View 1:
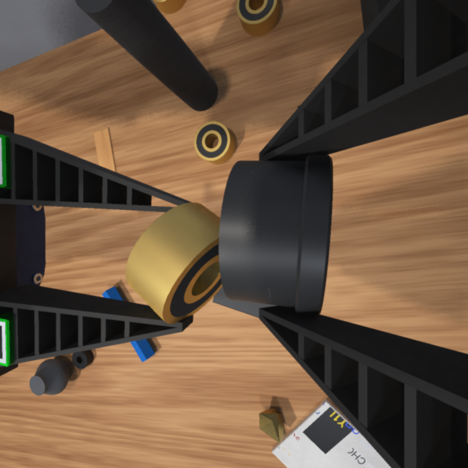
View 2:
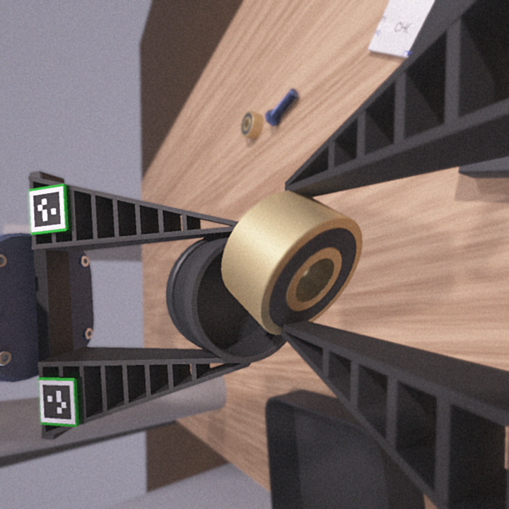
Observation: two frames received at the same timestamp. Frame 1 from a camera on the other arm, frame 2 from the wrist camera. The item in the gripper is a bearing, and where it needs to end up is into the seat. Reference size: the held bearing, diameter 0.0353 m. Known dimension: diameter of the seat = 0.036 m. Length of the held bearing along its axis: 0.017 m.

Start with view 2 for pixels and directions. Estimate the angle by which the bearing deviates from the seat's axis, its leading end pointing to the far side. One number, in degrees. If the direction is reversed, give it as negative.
-16
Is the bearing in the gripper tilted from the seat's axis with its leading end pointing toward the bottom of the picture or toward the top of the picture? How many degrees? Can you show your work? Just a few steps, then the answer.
Leading end at [274, 248]
10 mm back along its center line: [297, 266]
If it were straight, that would be at [295, 248]
The difference has a component of 17.8 px toward the bottom of the picture
At about 3.78 px/mm, that's 17.8 / 3.78 = 4.7 mm
Its rear end leans asin(4.7 / 10) = 28° that way, so its leading end points toward the top of the picture
=> Up, 28 degrees
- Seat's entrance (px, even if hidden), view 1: [239, 230]
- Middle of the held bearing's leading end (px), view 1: [207, 278]
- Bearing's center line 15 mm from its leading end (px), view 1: [175, 250]
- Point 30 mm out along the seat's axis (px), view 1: [147, 224]
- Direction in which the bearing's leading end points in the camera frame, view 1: [0.74, 0.56, -0.36]
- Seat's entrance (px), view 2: [253, 299]
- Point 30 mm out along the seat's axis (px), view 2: [317, 315]
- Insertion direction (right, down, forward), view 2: [-0.49, -0.01, 0.87]
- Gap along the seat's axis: 9.5 mm
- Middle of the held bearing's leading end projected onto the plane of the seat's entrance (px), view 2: [257, 249]
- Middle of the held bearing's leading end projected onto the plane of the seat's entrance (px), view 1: [237, 282]
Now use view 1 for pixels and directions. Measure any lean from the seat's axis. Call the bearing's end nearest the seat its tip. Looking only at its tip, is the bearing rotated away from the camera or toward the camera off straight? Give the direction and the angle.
Toward the camera, 8°
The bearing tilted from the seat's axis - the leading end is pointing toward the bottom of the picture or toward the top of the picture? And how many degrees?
Down, 31 degrees
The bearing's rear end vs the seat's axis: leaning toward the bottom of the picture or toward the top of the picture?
Up
